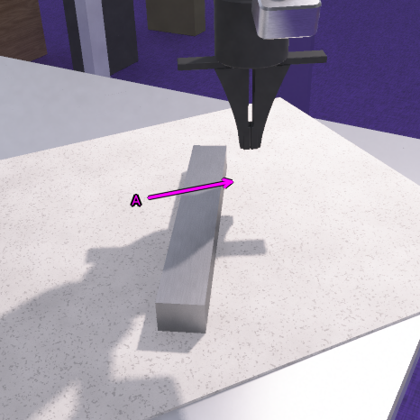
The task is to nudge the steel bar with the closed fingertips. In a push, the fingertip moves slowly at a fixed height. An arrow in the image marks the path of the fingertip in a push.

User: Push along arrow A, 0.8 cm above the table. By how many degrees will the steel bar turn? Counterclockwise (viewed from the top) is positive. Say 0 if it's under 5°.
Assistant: -22

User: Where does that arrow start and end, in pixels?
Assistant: From (149, 197) to (231, 181)
